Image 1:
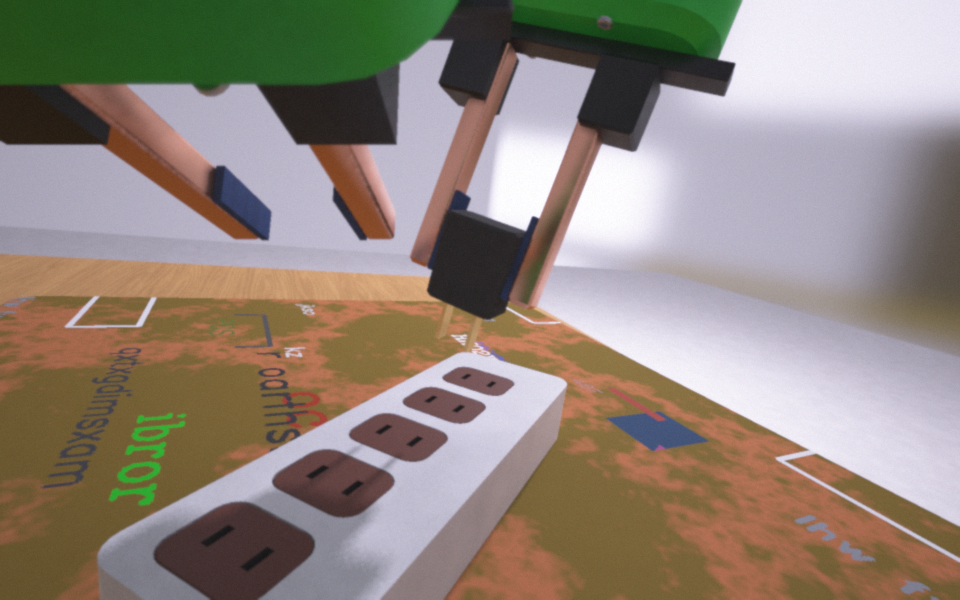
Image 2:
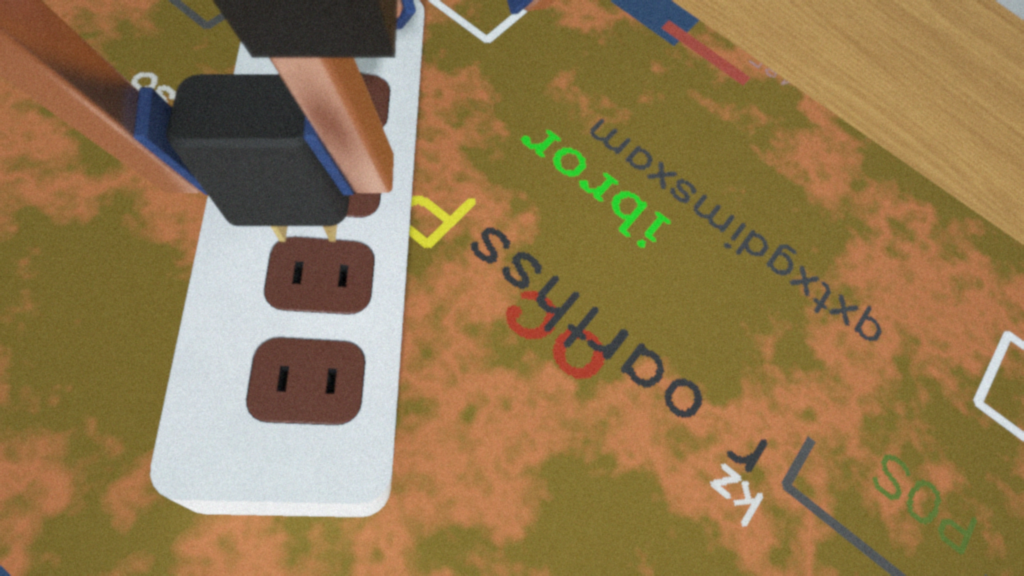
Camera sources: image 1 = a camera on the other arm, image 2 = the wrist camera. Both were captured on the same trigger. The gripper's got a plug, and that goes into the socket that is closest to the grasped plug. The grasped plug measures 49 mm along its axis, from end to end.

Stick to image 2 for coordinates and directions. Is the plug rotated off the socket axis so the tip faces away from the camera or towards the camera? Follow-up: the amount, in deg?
3 degrees towards

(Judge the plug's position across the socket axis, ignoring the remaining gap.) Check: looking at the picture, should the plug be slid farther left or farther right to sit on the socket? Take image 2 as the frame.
Farther right

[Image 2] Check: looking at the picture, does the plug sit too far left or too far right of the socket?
Too far left

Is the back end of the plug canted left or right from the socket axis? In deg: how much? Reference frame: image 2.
9 degrees left

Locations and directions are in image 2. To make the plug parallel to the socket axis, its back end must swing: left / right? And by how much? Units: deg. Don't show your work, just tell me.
9 degrees right

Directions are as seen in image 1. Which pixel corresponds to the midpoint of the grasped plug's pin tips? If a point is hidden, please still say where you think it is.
(453, 343)

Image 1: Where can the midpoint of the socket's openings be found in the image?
(444, 403)

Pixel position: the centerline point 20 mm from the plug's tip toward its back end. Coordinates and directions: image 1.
(467, 296)

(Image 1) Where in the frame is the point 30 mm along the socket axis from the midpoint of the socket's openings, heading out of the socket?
(453, 332)

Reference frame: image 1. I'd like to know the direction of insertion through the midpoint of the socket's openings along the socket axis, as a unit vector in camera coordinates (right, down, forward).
[-0.13, 0.96, 0.23]

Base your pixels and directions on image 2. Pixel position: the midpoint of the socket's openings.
(320, 274)

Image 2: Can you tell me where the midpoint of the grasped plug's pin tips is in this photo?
(309, 231)

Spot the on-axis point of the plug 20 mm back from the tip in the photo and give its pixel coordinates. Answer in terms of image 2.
(286, 188)

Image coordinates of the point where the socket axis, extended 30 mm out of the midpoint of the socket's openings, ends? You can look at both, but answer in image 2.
(310, 223)

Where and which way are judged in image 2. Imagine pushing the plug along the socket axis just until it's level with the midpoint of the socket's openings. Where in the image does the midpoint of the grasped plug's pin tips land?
(318, 273)

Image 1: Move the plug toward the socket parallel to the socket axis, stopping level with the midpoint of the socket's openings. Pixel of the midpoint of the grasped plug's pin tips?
(446, 404)

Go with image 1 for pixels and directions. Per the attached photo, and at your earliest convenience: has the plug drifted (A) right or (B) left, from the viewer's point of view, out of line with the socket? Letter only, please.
A

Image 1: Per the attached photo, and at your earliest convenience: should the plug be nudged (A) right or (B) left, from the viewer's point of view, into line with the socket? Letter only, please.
B
